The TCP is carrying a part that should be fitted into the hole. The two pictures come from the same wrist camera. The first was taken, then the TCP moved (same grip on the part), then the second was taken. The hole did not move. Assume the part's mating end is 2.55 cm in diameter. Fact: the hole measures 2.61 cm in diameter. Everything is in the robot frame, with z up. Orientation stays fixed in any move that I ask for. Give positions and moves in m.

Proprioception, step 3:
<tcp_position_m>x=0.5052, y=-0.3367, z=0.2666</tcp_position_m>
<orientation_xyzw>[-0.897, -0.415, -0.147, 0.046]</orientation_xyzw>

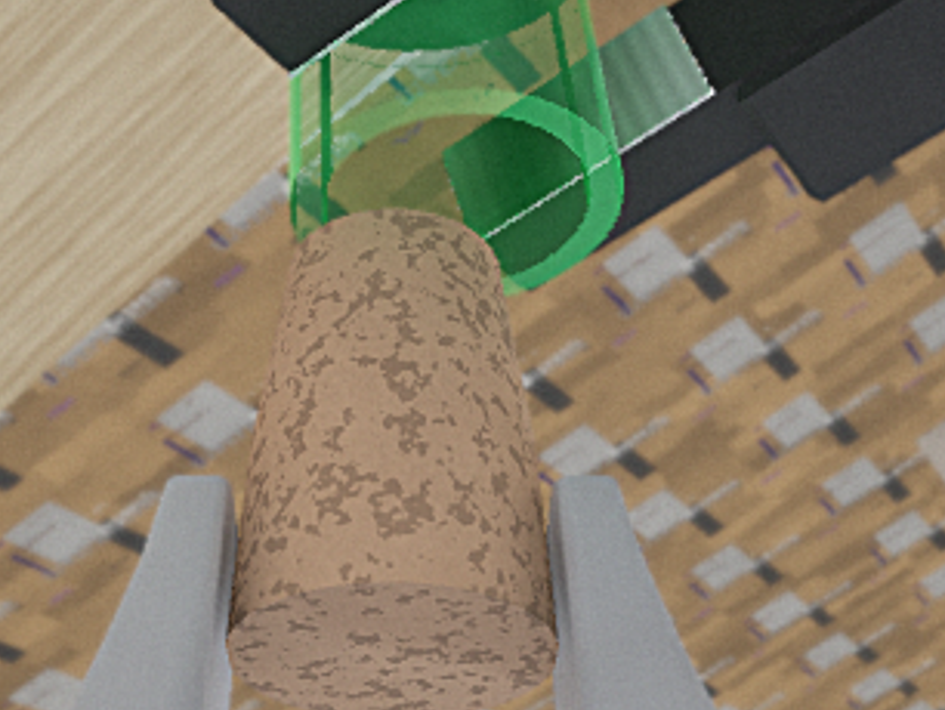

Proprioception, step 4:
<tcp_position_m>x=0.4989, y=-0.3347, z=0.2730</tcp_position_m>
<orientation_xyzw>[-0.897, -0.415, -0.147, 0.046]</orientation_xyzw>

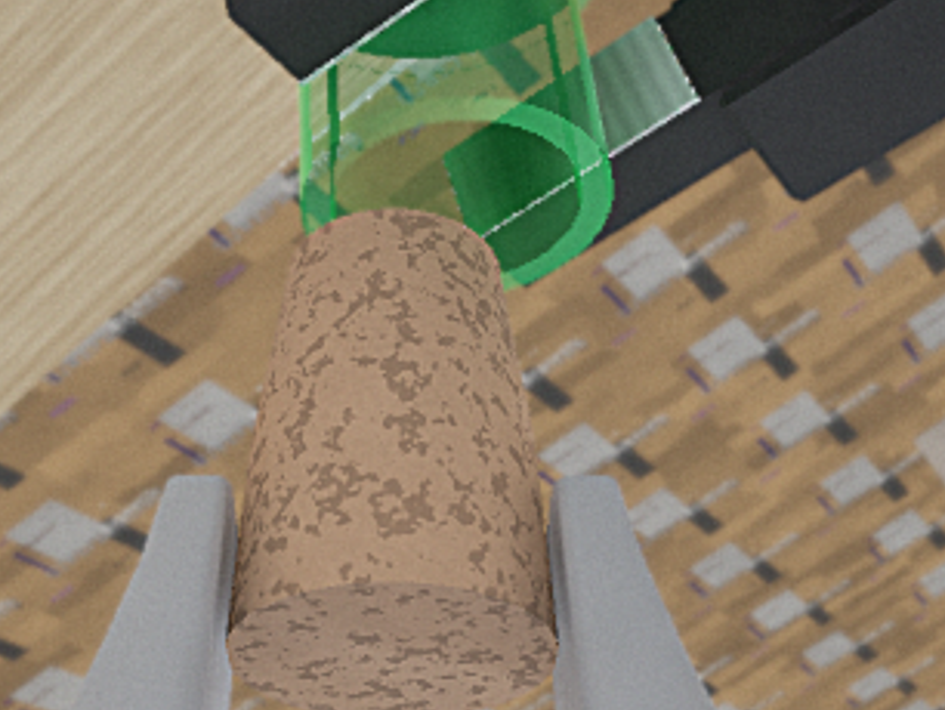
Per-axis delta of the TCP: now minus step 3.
x=-0.0063, y=0.0020, z=0.0064
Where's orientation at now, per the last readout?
[-0.897, -0.415, -0.147, 0.046]
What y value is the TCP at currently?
-0.3347
